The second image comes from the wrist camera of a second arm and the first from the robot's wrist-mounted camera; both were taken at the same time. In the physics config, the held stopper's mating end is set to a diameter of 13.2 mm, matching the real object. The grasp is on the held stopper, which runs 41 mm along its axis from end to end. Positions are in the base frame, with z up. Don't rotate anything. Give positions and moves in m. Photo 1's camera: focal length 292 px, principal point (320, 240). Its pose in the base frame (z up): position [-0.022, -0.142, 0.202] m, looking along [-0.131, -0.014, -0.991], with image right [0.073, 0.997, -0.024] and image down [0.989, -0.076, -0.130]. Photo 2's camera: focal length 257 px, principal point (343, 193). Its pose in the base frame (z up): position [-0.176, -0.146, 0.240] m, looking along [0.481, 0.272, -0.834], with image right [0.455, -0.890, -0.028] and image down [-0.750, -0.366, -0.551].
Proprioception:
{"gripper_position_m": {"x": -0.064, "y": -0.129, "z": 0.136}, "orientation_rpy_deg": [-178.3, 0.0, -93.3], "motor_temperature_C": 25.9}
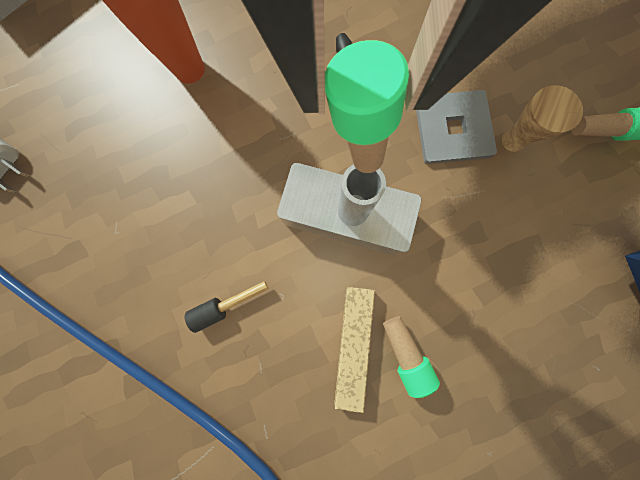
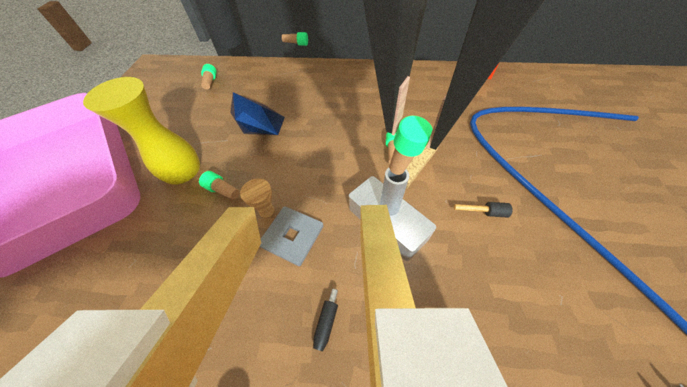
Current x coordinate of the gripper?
-0.064
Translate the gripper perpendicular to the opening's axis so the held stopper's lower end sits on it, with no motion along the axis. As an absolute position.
{"x": -0.059, "y": -0.129, "z": 0.136}
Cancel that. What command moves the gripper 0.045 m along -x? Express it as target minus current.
{"x": -0.045, "y": 0.000, "z": 0.000}
